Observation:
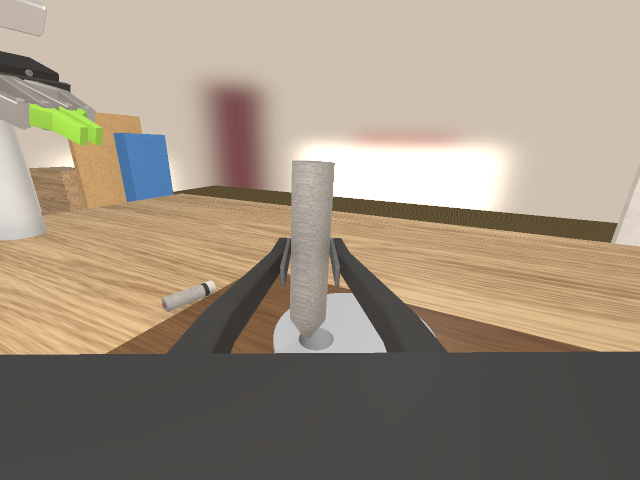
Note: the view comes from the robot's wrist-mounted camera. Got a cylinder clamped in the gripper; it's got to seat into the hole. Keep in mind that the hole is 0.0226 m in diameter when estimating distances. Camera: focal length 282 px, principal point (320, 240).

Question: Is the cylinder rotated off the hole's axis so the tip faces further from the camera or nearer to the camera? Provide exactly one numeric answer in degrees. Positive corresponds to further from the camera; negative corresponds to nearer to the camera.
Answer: 0

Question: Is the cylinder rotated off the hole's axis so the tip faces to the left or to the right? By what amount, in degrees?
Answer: 1 degree left

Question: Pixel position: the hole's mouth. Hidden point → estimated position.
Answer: (316, 338)

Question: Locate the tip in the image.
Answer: (307, 334)

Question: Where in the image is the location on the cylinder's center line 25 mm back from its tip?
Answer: (308, 300)

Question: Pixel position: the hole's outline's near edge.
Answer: (316, 350)

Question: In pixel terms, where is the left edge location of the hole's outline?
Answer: (298, 338)

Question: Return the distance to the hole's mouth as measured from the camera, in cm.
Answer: 19.2 cm

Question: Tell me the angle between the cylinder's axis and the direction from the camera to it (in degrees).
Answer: 53

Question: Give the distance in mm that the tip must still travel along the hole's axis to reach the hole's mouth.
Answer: 2.7 mm

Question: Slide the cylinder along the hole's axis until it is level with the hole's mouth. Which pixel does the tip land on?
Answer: (307, 338)

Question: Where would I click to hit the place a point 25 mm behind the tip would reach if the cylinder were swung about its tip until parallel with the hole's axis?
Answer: (307, 300)

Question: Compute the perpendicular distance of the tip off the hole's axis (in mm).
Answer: 5.8
